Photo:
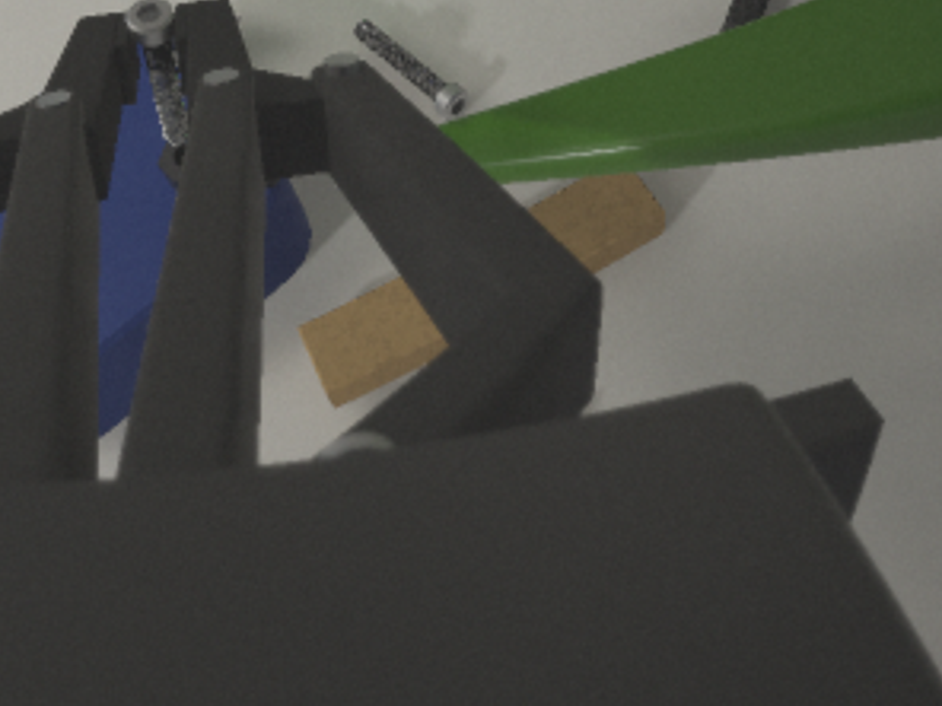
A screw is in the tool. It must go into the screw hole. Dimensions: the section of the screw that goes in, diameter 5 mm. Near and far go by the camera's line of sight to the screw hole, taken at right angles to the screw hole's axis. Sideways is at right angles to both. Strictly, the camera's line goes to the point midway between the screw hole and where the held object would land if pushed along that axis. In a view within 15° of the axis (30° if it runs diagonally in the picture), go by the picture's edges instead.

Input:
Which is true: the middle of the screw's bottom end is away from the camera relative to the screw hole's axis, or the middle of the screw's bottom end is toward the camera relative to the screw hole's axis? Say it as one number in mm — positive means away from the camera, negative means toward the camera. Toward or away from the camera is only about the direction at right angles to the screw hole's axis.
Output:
-0.3
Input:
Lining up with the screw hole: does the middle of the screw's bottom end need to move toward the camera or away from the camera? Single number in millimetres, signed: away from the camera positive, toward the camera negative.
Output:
0.3
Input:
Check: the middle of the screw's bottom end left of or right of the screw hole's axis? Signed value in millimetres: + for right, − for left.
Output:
0.2
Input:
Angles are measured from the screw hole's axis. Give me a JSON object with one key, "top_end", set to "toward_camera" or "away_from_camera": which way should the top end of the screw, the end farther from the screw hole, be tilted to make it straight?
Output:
{"top_end": "away_from_camera"}
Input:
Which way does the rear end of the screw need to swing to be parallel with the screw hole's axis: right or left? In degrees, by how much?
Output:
10.5° left
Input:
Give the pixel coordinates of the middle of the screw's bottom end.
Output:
[177, 134]
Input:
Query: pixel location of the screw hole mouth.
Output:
[187, 153]
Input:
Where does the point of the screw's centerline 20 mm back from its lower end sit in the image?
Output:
[161, 67]
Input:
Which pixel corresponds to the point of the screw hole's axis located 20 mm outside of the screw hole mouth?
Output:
[149, 90]
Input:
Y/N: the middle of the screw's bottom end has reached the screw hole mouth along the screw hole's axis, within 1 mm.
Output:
no
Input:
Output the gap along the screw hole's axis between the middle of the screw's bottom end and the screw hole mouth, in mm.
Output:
6.6
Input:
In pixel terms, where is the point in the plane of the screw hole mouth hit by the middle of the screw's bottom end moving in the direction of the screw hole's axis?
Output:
[189, 154]
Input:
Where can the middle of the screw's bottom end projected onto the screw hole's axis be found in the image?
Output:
[175, 134]
